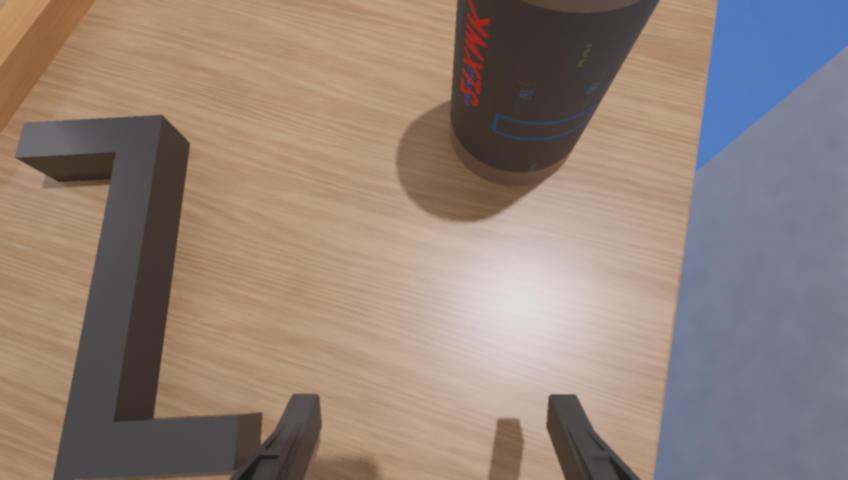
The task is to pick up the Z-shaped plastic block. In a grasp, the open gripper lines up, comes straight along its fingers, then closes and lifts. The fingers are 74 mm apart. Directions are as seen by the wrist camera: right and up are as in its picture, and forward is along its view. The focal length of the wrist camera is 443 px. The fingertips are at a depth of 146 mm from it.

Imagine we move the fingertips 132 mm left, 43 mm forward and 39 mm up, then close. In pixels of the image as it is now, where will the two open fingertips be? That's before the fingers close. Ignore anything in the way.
(33, 281) and (205, 280)

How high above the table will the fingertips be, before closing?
21 mm

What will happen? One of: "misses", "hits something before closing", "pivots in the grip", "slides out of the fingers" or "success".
success
